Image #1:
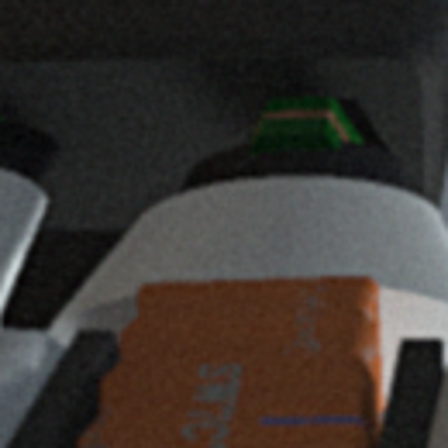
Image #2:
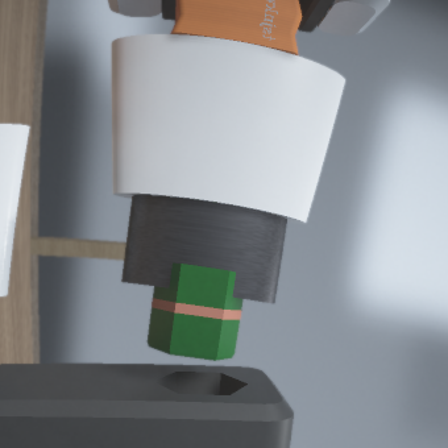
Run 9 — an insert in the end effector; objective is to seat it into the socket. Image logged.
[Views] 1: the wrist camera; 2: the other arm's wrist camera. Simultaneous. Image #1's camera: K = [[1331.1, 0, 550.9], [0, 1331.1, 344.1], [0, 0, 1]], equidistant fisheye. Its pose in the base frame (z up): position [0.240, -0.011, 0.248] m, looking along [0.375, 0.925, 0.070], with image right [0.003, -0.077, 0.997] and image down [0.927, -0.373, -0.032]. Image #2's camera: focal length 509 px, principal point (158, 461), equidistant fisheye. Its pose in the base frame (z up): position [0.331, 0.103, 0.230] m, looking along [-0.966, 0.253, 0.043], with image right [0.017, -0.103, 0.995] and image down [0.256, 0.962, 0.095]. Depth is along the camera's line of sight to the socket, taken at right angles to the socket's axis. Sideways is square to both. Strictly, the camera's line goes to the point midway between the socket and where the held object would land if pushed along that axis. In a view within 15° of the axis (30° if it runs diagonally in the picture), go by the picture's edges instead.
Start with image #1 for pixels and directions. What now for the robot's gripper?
Tilt the insert's rear end 3.9° to the left and 6.3° away from the viewer, pivoting on its tip. Move the insert 2.0 mm to the right and 1.0 mm away from the viewer. Then guide it straight in.
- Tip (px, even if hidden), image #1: (304, 146)
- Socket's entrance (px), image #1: (326, 149)
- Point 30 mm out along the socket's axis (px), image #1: (261, 314)
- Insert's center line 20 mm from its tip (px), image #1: (285, 233)
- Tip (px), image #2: (190, 352)
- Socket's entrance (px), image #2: (201, 382)
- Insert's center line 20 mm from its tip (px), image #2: (212, 193)
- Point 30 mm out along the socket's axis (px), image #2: (209, 135)
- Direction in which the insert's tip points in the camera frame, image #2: [-0.13, 0.93, 0.35]
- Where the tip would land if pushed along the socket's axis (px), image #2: (189, 378)
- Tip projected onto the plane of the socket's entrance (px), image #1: (310, 131)
